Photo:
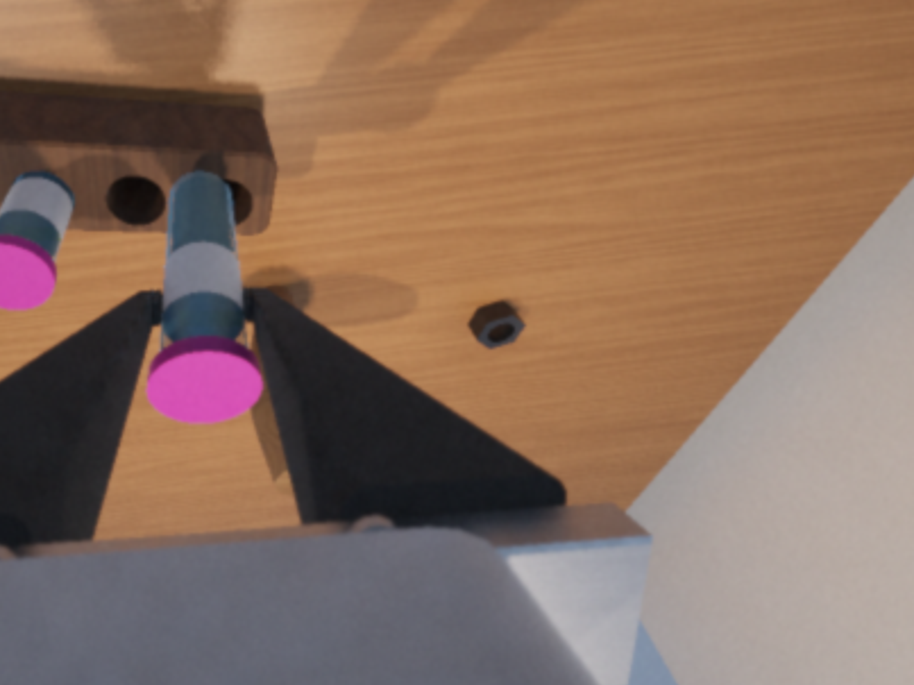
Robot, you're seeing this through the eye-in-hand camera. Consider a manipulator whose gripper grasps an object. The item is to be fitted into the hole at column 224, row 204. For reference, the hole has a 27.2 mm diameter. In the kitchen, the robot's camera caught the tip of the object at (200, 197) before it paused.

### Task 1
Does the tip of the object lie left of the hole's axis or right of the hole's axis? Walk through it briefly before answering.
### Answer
Tip at (200, 197), hole at (224, 204)
Gap along the axis ≈ 16.1 mm
Pushed straight in, it lands at (200, 178)
Its miss has a component of 22.8 px left
Scale that way ≈ 2.17 px/mm
Offset = 22.8 / 2.17 = 10.5 mm
=> left
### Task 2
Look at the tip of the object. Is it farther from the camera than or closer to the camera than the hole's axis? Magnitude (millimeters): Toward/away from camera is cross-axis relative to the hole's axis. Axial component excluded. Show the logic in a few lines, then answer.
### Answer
Tip at (200, 197), hole at (224, 204)
Gap along the axis ≈ 16.1 mm
Pushed straight in, it lands at (200, 178)
Its miss has a component of 27.0 px closer to the camera
Scale that way ≈ 1.87 px/mm
Offset = 27.0 / 1.87 = 14.4 mm
=> closer, 14.4 mm
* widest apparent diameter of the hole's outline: 57 px
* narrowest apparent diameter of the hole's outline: 49 px
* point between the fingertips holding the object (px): (203, 300)
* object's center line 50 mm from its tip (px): (202, 272)
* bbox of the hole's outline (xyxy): [195, 179, 253, 228]
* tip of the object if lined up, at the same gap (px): (226, 224)
